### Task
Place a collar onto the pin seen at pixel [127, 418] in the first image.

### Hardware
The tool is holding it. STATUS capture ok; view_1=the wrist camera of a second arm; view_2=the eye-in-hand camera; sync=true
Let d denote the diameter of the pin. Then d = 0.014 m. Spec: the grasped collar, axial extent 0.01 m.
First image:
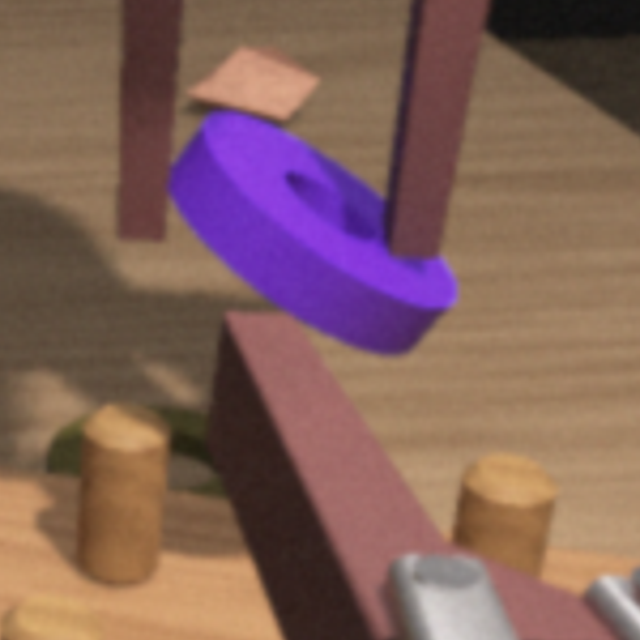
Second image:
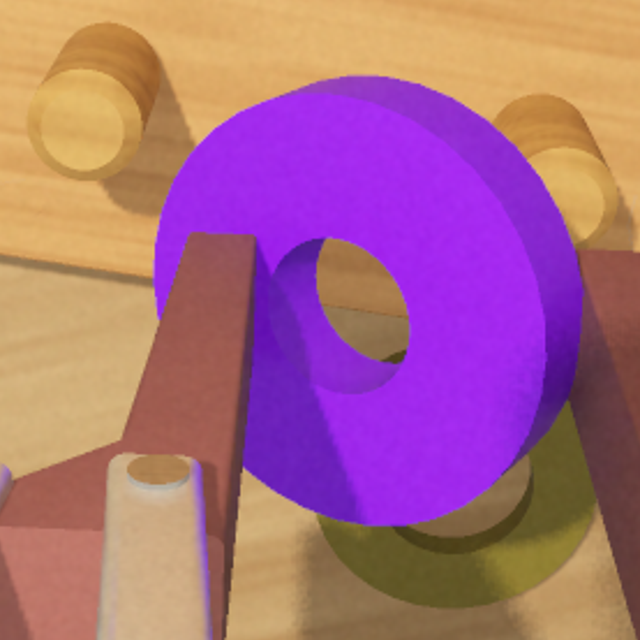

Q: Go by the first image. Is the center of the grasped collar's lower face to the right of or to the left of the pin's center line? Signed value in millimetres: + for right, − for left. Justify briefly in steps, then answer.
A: Leading end at (291, 256), pin at (127, 418)
Gap along the axis ≈ 30.1 mm
Pushed straight on, it lands at (271, 429)
Its miss has a component of 144.6 px right
Scale that way ≈ 6.33 px/mm
Offset = 144.6 / 6.33 = 22.8 mm
So: 22.8
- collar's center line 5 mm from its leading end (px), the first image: (311, 230)
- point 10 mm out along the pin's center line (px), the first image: (131, 362)
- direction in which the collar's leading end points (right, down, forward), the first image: [-0.49, 0.73, 0.48]
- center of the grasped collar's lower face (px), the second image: (383, 289)
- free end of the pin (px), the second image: (562, 207)
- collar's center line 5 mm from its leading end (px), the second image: (360, 303)
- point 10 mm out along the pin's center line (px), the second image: (573, 235)
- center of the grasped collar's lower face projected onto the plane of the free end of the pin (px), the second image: (376, 198)
